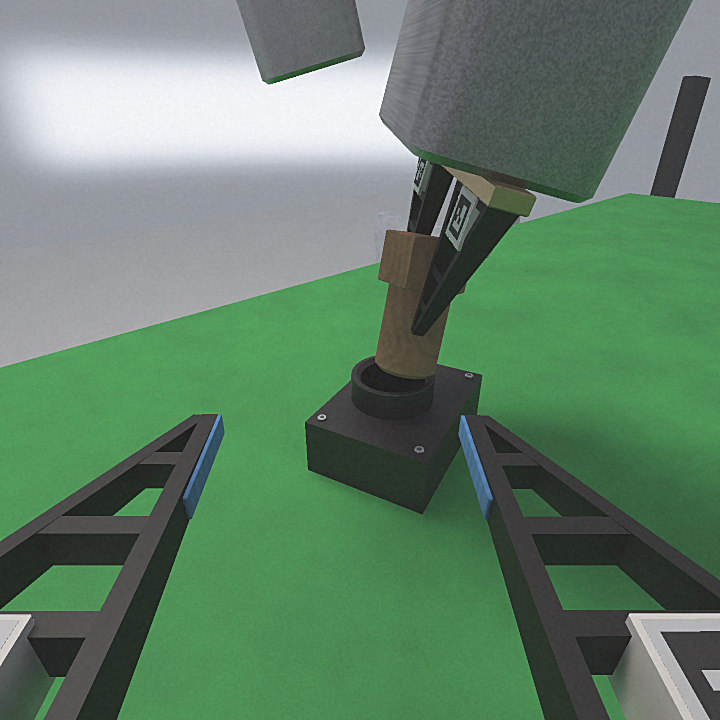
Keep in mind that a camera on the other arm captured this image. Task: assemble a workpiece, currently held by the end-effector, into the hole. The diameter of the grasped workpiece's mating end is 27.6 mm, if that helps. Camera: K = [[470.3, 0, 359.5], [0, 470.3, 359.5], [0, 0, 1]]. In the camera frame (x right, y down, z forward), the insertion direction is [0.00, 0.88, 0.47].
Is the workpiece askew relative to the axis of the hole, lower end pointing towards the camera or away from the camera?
towards
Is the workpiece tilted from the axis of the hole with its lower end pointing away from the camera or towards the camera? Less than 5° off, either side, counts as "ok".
towards
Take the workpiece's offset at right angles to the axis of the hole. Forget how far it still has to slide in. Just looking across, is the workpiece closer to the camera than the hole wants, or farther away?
closer
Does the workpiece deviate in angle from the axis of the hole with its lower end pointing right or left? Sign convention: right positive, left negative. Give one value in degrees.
-8
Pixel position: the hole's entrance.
(392, 373)
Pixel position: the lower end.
(404, 369)
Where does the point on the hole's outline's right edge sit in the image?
(425, 374)
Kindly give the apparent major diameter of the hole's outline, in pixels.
65 px
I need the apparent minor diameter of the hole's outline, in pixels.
32 px
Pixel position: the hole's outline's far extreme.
(393, 357)
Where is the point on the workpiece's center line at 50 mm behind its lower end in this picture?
(427, 258)
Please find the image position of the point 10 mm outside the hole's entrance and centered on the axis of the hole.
(393, 353)
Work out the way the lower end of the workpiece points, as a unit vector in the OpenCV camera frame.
[-0.17, 0.94, 0.30]
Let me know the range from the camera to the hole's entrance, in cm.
21.9 cm
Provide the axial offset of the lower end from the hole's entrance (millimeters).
4.0 mm
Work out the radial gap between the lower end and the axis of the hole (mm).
5.9 mm
